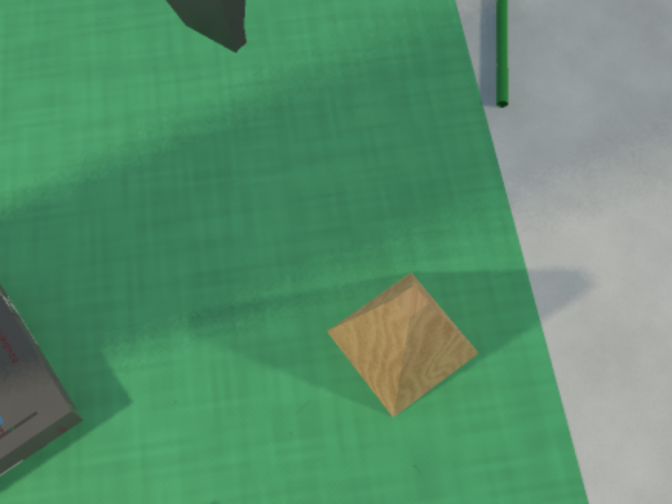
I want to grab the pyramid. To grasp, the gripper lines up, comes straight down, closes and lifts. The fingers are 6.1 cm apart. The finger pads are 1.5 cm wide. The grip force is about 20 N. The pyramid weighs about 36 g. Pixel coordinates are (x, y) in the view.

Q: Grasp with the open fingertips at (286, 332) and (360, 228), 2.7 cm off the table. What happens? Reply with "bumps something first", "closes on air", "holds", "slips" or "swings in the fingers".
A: closes on air
